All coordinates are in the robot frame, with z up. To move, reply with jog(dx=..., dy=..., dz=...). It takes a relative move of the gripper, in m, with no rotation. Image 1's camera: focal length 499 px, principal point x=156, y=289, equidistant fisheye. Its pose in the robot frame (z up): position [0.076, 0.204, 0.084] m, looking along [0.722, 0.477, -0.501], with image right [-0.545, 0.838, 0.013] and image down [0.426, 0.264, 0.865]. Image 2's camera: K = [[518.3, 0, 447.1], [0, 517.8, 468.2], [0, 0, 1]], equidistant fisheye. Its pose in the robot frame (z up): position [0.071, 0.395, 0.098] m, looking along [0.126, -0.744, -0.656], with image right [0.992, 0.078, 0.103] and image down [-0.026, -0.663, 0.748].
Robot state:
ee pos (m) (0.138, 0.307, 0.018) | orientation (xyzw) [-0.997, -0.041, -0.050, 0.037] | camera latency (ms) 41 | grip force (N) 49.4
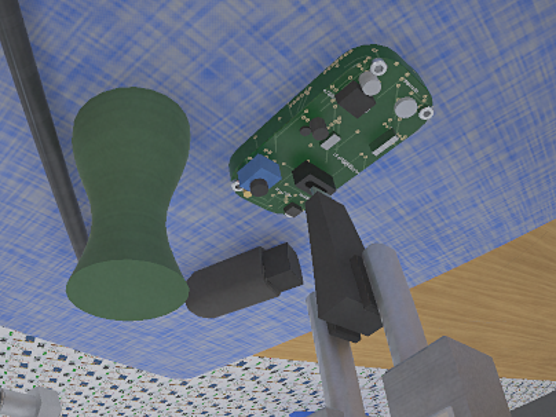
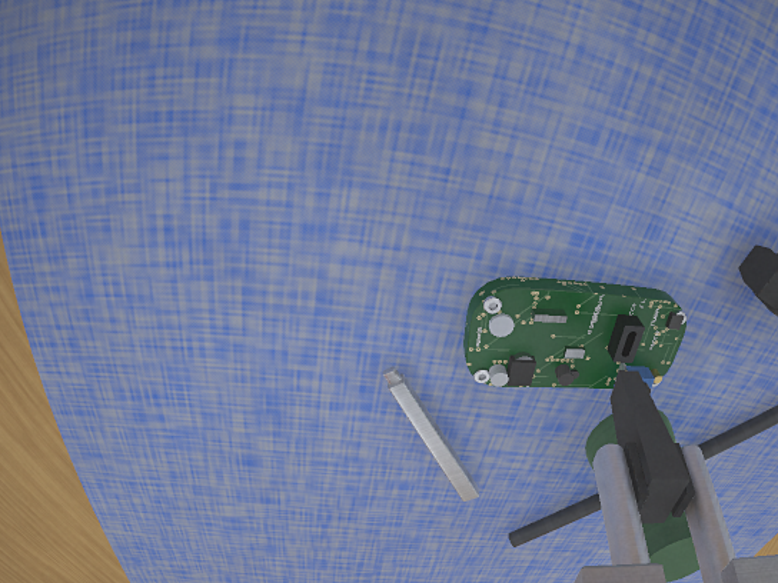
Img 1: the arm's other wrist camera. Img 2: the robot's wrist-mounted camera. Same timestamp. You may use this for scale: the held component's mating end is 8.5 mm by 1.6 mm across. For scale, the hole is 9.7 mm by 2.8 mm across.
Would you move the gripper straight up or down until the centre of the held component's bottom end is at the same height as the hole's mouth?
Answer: jog(dx=0.000, dy=0.000, dz=-0.008)
